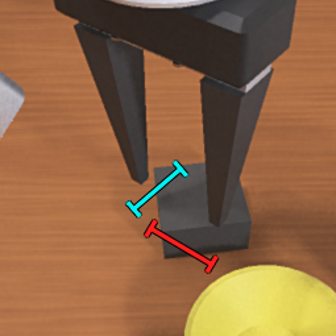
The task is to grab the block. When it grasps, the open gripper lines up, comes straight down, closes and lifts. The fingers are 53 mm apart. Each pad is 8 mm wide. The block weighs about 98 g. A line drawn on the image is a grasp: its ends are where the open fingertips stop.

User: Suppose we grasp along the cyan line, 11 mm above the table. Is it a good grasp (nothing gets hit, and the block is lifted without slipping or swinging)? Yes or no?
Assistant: No
